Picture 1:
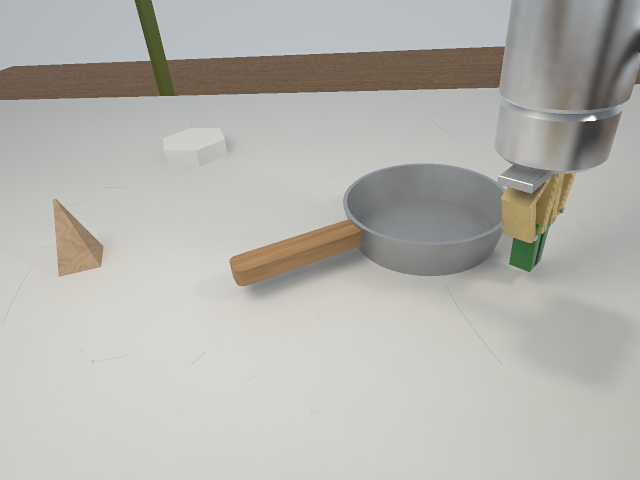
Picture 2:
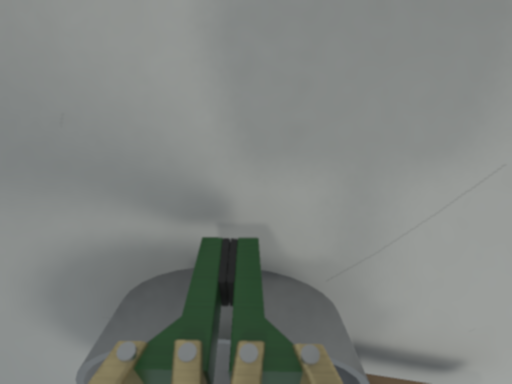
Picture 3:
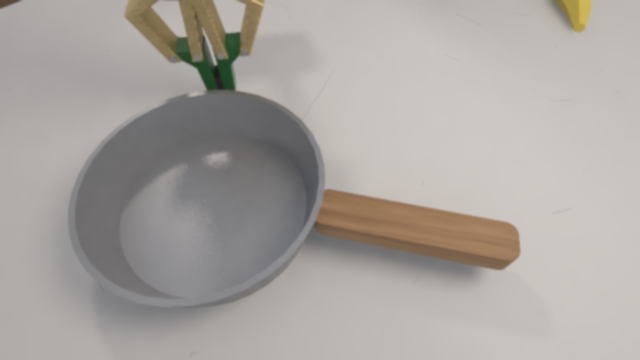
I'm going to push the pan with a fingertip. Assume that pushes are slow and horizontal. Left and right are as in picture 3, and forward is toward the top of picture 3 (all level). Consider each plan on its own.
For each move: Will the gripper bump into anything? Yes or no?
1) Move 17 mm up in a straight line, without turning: No
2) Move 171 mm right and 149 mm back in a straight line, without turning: Yes
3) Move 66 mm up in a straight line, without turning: No
